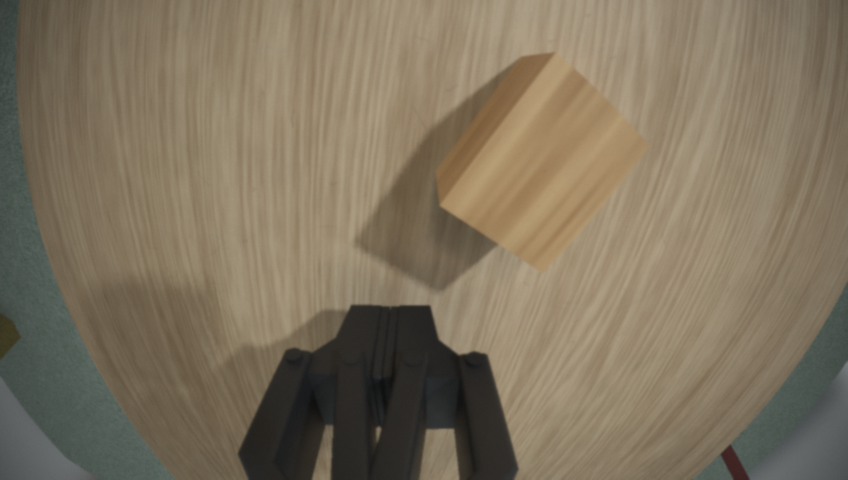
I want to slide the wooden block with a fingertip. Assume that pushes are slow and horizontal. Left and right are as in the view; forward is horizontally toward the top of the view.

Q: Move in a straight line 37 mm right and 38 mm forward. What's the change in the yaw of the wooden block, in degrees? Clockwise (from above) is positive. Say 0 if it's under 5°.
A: -34
